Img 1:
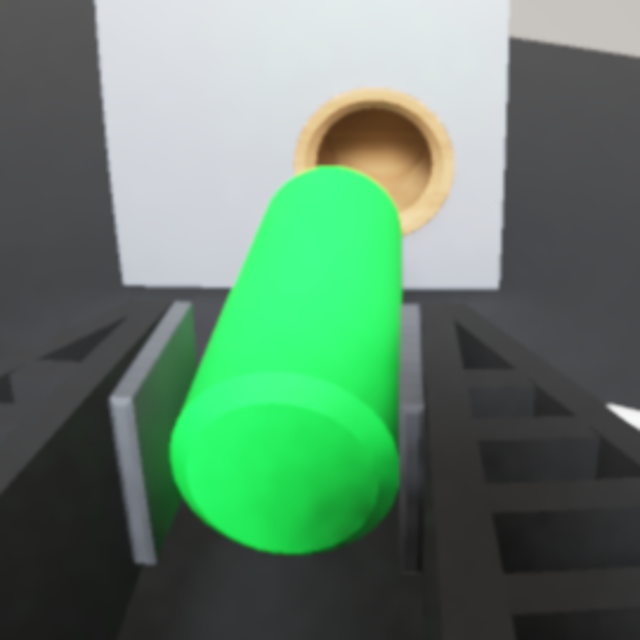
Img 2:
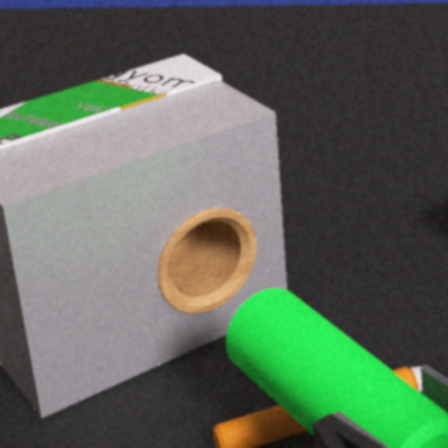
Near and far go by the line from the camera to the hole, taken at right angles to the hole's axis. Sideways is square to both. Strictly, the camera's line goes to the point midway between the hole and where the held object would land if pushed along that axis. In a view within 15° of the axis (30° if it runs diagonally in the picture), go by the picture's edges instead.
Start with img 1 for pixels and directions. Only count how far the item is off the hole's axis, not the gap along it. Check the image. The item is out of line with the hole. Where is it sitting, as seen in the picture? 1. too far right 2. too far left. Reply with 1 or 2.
2
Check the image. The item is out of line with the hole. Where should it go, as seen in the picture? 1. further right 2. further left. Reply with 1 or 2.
1
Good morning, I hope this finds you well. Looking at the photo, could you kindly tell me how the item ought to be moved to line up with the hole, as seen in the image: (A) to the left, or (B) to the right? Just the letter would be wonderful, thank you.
B
